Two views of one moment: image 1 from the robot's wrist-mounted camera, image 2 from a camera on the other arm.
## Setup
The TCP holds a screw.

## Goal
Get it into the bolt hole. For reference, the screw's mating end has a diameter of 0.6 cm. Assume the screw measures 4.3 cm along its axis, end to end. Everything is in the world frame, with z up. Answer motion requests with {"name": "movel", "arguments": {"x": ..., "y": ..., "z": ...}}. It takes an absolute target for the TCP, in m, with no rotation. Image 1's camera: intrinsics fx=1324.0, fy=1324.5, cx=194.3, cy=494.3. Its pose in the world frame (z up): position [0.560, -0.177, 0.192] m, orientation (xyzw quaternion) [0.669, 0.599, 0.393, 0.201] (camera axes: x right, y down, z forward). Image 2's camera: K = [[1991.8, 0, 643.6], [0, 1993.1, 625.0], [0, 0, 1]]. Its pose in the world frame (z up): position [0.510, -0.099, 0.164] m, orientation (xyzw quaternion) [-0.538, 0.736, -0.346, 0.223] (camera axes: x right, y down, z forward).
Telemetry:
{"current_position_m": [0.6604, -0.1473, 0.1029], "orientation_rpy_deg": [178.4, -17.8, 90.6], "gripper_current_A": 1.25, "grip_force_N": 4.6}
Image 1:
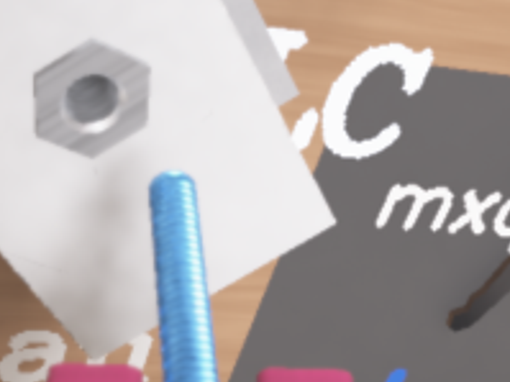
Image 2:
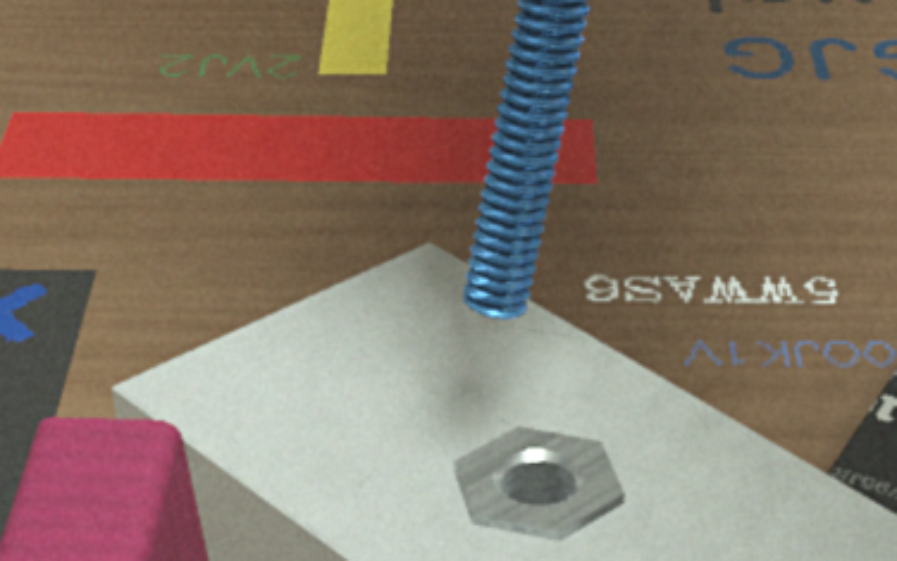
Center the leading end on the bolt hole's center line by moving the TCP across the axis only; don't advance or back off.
{"name": "movel", "arguments": {"x": 0.6613, "y": -0.1519, "z": 0.1029}}
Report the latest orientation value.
[178.4, -17.8, 90.6]
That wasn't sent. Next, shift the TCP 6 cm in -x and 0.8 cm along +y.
{"name": "movel", "arguments": {"x": 0.6004, "y": -0.1393, "z": 0.1029}}
